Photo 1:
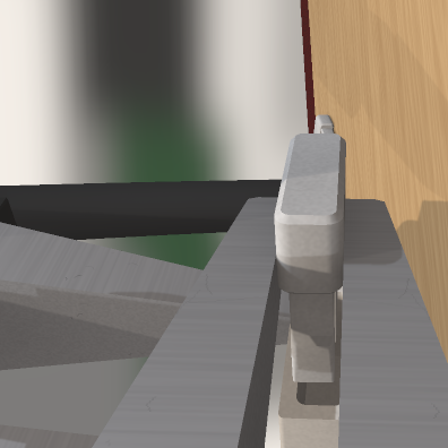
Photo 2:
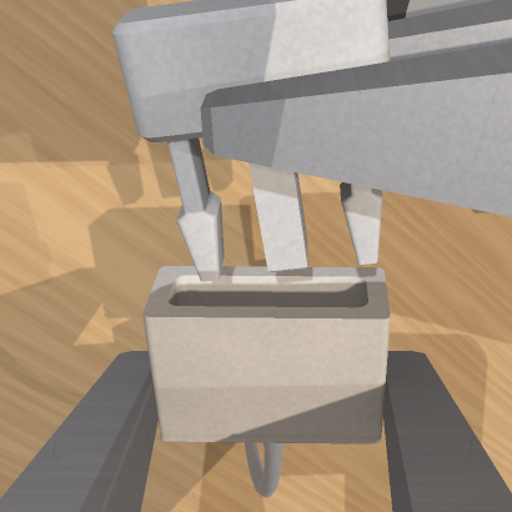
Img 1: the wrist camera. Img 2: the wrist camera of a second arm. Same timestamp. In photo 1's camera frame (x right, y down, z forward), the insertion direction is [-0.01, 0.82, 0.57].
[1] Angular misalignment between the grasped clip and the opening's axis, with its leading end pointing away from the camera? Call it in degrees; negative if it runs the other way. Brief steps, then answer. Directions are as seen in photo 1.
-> Leading end at (317, 334)
30 mm back along its center line: (314, 193)
If it were straight, that would be at (315, 206)
The difference has a component of 13.5 px away from the camera
At about 3.63 px/mm, that's 13.5 / 3.63 = 3.7 mm
Its rear end leans asin(3.7 / 30) = 7° that way, so its leading end points towards the camera
Answer: -7

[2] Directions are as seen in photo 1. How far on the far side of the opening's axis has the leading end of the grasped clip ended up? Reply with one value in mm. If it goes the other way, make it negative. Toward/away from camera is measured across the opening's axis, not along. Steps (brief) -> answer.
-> Photo 1: leading end at (317, 334), opening at (324, 343)
Photo 2: leading end at (288, 259), opening at (269, 290)
Let g be the gap along the axis, d the offset away from photo 1's camera, and s the offset to the right in photo 1
s ≈ -1.3 mm
In photo 1 it looks 1.6 mm out along the axis: 0.66 g + 0.75 d + 0.01 s = 1.6
In photo 2 it looks 2.9 mm across the axis (right is positive): -1.0 d + 0.01 s = 2.9
Solving: g = 5.8 mm, d = -2.9 mm
Answer: -2.9

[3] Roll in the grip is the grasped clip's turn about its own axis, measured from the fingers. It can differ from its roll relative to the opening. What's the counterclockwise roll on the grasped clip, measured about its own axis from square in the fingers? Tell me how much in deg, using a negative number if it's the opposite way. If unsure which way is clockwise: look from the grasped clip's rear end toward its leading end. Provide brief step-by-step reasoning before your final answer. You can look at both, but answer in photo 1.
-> Across its leading end, its midline runs from (298, 334) to (336, 334)
Square in the fingers, that would run from (298, 334) to (336, 334)
So it's rolled about 0°
Answer: 0

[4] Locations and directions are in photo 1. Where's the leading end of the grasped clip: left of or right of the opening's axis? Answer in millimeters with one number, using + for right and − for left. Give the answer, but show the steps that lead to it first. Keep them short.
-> Leading end at (317, 334), opening at (324, 343)
Gap along the axis ≈ 5.8 mm
Pushed straight in, it lands at (317, 355)
Its miss has a component of 6.5 px left
Scale that way ≈ 5.16 px/mm
Offset = 6.5 / 5.16 = 1.3 mm
Answer: -1.3
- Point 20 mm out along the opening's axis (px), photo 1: (323, 266)
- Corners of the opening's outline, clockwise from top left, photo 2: (175, 275), (366, 276), (369, 307), (165, 305)
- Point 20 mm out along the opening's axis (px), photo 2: (264, 160)
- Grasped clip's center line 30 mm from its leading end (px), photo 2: (253, 40)
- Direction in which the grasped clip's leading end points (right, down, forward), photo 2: [0.12, 0.83, 0.54]
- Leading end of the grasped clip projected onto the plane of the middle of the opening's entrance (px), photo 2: (289, 294)
